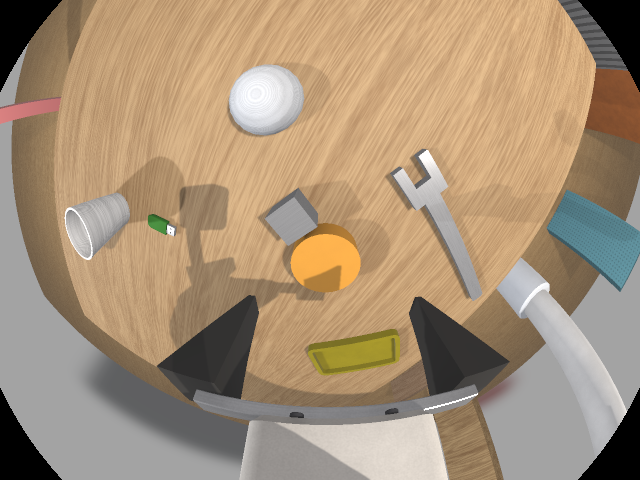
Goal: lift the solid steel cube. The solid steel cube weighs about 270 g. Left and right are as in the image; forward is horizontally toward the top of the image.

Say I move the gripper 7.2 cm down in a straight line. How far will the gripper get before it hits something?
All the way
